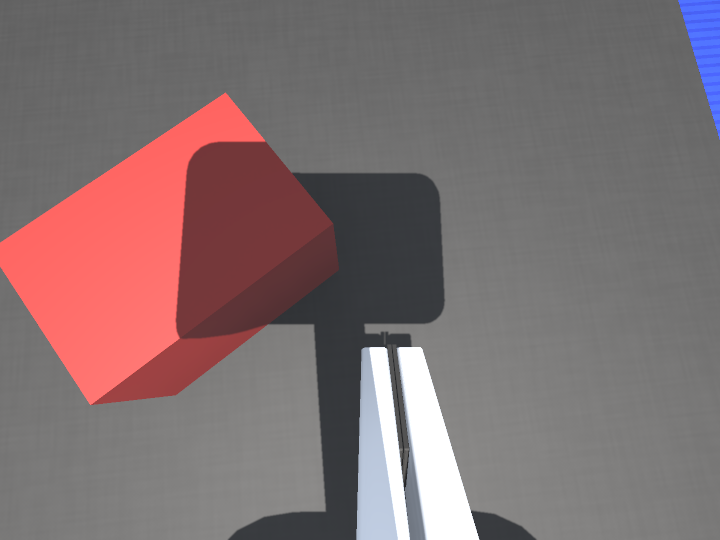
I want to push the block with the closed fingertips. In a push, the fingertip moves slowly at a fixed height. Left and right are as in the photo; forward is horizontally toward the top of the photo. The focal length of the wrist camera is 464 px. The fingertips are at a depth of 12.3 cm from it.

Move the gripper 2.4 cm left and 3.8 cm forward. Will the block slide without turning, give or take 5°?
No.
